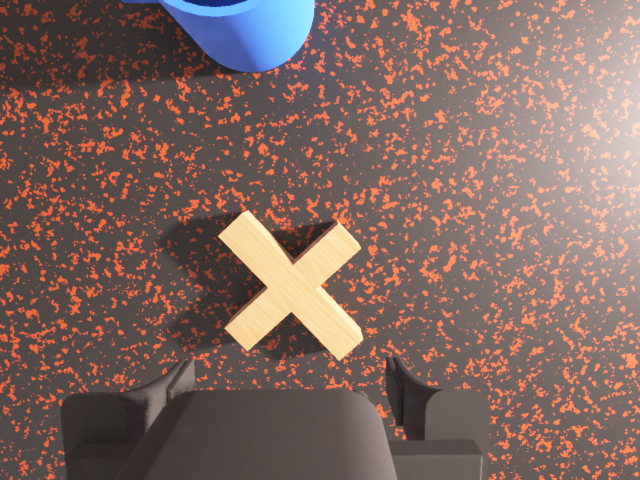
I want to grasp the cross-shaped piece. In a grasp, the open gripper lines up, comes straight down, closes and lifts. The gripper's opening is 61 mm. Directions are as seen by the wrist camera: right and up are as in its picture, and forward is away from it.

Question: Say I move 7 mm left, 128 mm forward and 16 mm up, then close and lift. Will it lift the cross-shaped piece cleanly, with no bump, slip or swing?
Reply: Yes.

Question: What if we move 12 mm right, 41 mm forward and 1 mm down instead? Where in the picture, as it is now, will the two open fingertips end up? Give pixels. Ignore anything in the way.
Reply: (253, 347) and (400, 346)

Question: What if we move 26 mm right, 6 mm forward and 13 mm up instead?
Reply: (277, 332) and (460, 330)

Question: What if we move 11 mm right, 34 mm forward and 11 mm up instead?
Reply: (248, 321) and (400, 320)
